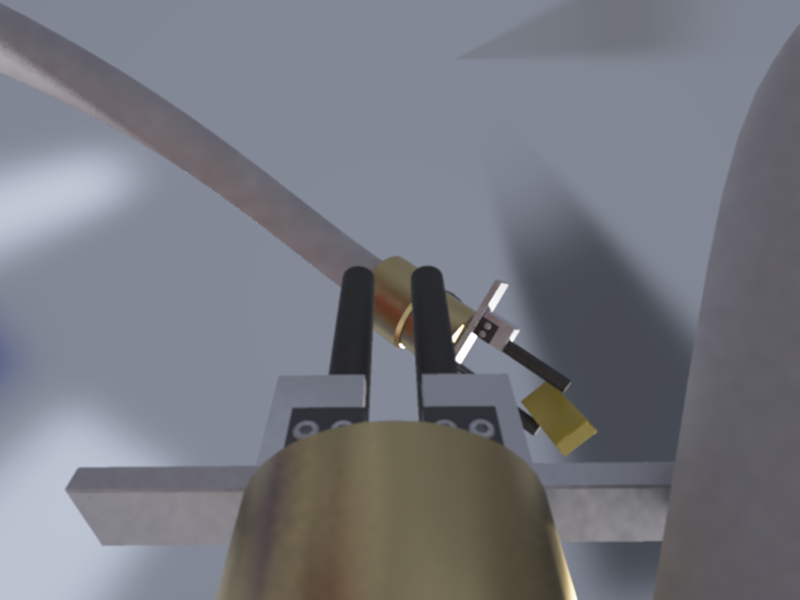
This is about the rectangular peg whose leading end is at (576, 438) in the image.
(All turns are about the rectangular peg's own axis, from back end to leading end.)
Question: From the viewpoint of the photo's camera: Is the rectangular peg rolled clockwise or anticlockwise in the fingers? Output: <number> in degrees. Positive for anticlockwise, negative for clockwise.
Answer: -21.6
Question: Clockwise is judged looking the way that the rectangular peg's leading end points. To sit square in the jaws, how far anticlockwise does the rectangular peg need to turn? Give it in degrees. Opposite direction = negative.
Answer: -21.6
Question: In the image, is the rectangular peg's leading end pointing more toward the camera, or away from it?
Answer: toward
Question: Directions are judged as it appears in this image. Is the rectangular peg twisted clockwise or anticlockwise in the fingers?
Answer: clockwise
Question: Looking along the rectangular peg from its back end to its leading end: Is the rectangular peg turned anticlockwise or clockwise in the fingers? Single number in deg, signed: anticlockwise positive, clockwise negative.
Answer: 21.6
